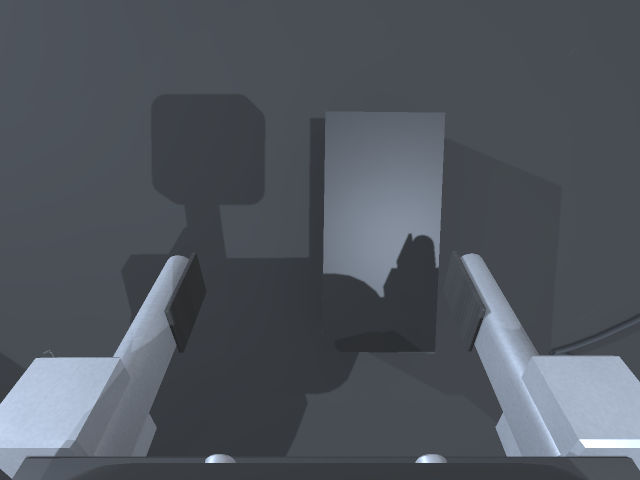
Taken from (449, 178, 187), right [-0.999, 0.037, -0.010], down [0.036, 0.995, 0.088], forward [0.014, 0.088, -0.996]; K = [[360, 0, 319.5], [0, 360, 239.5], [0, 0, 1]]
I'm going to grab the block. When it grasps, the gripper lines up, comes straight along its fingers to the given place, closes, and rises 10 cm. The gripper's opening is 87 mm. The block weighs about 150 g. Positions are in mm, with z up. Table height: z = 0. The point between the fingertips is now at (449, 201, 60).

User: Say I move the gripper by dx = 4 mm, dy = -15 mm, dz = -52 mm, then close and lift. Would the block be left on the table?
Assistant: Yes.
